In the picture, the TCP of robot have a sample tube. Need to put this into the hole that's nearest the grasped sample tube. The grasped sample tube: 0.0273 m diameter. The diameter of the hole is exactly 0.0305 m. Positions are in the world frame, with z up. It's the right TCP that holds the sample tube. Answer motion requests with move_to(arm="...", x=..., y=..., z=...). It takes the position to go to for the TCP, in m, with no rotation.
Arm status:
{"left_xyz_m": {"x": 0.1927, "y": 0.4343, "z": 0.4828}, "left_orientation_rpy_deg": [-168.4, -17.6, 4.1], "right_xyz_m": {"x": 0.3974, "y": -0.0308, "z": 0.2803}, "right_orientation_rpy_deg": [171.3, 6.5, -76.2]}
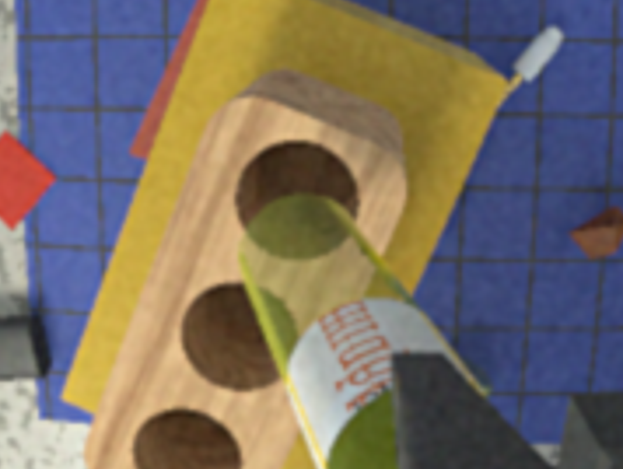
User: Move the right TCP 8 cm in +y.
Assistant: move_to(arm="right", x=0.3974, y=0.0492, z=0.2803)
